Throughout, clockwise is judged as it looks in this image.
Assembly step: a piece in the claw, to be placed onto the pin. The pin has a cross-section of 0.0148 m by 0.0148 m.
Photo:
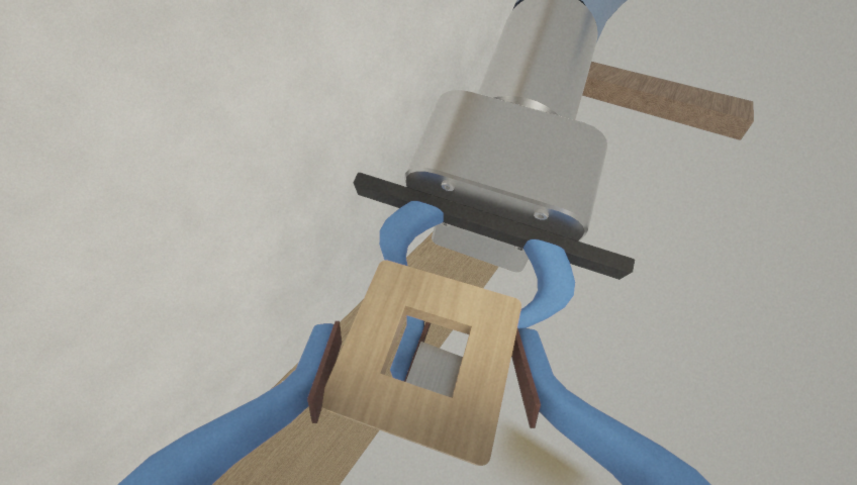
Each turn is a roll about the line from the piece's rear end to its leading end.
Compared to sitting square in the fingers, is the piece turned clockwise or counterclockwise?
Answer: Clockwise

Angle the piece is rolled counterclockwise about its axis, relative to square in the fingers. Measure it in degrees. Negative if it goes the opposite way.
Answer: -17
